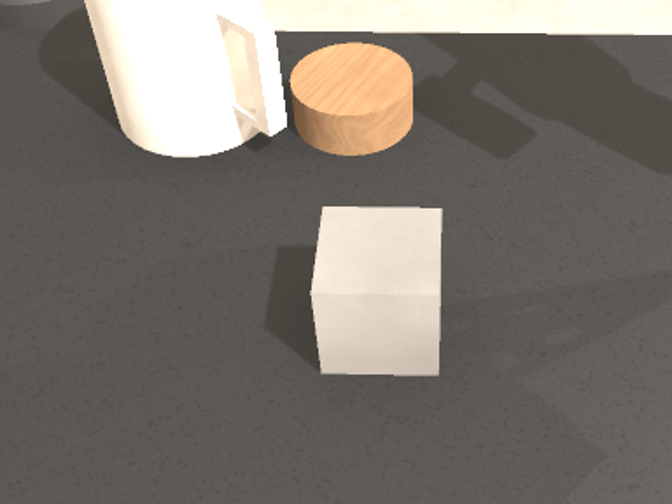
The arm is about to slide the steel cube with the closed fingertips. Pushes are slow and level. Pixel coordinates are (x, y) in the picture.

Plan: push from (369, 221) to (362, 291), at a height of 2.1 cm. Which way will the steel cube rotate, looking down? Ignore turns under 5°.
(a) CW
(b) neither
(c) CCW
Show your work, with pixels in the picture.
In the picture, it goes mostly down.
The center of mass is at (381, 291). Projected to the push's height, it's at (381, 298).
The push's line passes left of the center of mass.
Pushing down, left of the center of mass, turns it counterclockwise.
Answer: c
